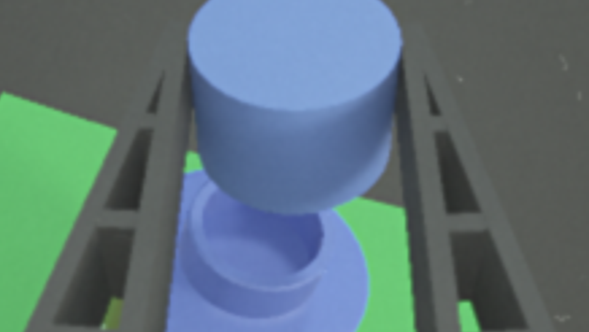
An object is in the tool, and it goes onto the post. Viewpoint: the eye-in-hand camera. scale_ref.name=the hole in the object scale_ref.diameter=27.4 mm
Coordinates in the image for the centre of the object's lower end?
(293, 141)
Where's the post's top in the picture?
(263, 225)
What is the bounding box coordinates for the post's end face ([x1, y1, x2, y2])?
[191, 169, 333, 286]
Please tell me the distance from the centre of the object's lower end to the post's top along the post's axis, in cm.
2.3 cm
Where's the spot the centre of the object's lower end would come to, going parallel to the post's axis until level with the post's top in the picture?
(261, 220)
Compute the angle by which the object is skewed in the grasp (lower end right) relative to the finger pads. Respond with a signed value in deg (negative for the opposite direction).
0
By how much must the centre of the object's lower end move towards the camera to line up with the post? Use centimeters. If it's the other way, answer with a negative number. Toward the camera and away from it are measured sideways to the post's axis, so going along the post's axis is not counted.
0.1
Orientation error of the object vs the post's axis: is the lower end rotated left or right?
right
